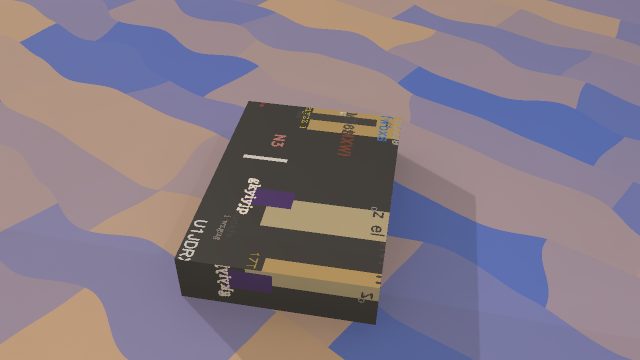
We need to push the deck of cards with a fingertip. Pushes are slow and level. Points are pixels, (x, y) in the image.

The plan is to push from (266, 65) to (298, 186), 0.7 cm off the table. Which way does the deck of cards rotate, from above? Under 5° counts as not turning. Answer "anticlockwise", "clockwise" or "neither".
neither

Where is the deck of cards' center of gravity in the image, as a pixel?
(303, 197)
